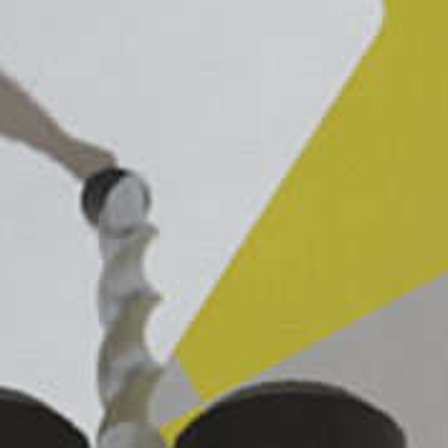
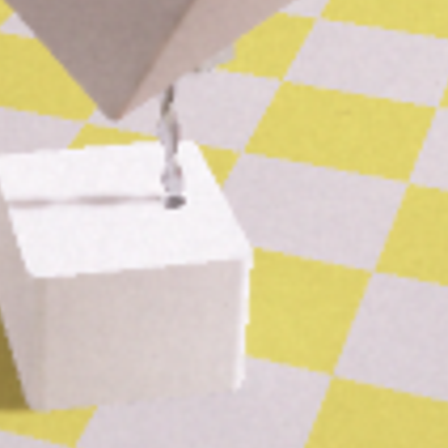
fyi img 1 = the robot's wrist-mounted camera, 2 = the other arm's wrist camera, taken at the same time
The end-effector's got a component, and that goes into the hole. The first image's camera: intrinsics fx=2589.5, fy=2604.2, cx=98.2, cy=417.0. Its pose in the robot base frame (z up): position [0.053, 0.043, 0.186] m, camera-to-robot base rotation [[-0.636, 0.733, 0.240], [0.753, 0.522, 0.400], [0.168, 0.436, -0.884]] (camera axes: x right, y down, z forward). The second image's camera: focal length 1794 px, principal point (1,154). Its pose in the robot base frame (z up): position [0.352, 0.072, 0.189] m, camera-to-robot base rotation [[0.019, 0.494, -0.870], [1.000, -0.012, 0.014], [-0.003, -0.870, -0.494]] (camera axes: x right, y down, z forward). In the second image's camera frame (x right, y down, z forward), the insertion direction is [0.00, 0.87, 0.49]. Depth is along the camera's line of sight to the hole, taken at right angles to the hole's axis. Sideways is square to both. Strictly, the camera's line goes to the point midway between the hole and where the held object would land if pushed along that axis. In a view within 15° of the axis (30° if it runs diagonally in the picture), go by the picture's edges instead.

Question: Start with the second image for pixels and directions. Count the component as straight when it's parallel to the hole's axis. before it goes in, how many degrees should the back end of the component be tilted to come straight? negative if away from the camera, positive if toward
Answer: -8°
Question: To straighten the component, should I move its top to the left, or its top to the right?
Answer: Top to the right
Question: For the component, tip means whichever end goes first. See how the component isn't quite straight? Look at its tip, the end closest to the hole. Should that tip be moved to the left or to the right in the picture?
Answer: Left
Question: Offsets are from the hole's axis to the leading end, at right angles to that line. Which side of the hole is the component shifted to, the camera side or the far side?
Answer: The far side, 0.8 mm.
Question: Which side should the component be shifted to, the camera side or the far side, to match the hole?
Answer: The camera side, 0.8 mm.
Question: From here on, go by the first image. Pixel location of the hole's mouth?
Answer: (113,200)
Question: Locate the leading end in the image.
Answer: (128,202)
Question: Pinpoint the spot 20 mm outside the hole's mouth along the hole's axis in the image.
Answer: (171,322)
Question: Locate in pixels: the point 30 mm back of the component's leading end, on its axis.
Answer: (131,406)
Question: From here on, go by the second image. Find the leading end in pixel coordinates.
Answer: (173,191)
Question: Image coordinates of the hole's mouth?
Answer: (171,201)
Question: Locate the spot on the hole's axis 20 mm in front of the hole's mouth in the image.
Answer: (176,98)
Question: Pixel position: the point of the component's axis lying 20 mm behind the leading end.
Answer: (164,98)
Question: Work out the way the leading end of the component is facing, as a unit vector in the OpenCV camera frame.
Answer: [0.13, 0.80, 0.59]
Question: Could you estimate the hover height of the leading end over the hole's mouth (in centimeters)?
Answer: 0.14 cm
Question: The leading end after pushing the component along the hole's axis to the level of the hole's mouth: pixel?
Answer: (172,198)
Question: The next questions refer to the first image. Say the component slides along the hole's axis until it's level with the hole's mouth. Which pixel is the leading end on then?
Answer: (125,194)
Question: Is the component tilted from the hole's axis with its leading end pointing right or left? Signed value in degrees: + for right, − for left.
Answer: 9
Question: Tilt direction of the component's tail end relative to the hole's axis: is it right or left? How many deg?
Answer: Left, 9 degrees
